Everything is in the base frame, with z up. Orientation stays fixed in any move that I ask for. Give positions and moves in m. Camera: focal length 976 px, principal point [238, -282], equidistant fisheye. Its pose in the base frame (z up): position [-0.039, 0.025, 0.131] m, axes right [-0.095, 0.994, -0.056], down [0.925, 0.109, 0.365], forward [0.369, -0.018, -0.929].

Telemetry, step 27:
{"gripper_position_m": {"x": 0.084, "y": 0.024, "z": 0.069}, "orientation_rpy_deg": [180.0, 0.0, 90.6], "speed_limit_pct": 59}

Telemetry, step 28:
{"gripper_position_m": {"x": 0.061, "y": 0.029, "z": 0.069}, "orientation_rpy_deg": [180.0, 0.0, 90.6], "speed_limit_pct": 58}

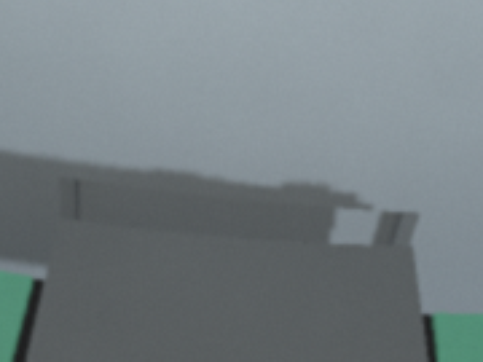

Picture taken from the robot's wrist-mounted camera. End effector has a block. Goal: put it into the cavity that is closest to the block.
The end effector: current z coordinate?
0.069
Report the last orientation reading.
[180.0, 0.0, 90.6]
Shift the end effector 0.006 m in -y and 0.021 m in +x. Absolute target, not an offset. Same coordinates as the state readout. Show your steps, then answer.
Now at {"x": 0.061, "y": 0.029, "z": 0.069}
Move by {"x": 0.021, "y": -0.006, "z": 0.000}
x: 0.061 + 0.021 = 0.082
y: 0.029 - 0.006 = 0.023
z: 0.069 + 0.000 = 0.069
Answer: {"x": 0.082, "y": 0.023, "z": 0.069}
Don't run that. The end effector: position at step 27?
{"x": 0.084, "y": 0.024, "z": 0.069}
